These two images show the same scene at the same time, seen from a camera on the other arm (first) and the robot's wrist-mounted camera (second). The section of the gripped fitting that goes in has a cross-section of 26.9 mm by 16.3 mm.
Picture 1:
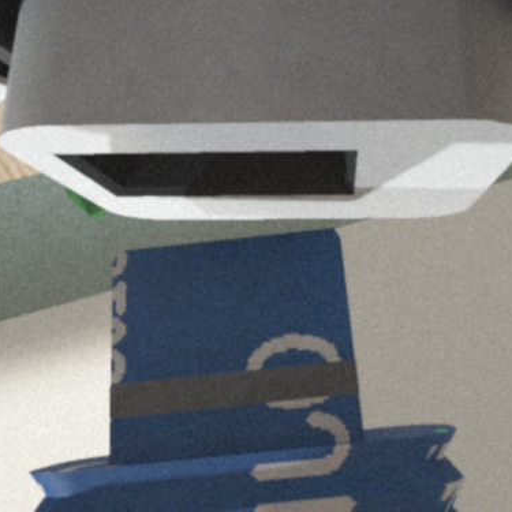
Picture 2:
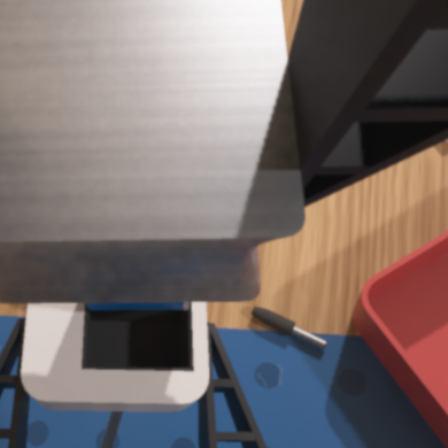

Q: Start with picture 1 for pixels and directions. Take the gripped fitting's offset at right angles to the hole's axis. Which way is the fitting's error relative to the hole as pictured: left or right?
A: Right

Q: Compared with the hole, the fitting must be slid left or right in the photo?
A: Left

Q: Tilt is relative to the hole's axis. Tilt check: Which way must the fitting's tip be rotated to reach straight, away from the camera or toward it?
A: The tip must be rotated 4° toward the camera.

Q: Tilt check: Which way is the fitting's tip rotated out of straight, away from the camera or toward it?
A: The tip is rotated 4° away from the camera.

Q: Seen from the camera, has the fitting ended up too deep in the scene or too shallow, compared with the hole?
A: Too deep

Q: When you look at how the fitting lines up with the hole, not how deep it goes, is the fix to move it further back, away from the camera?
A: No

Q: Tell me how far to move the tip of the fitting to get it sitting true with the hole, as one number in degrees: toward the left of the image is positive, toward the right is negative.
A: -5°
